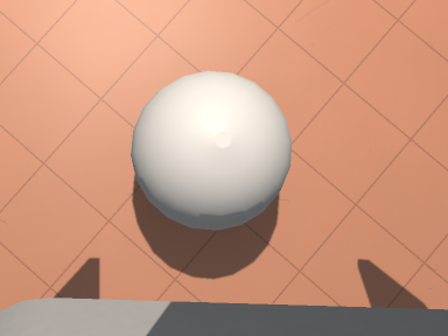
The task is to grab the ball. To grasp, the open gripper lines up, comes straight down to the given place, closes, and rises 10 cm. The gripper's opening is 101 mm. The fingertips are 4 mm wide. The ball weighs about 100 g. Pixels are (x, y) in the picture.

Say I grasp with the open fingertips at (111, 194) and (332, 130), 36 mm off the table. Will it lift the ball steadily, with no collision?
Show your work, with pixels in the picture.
Way in: clear.
The fingers overlap it by 33 mm from their tips.
Width at the pads: 68 mm
Once gripped, the pads press on it about 15° from head-on.
Weight: about 100 g
Center of mass: (209, 150), 7 mm horizontally from the middle of where it's gripped
The pads can hold that.
Answer: Yes.
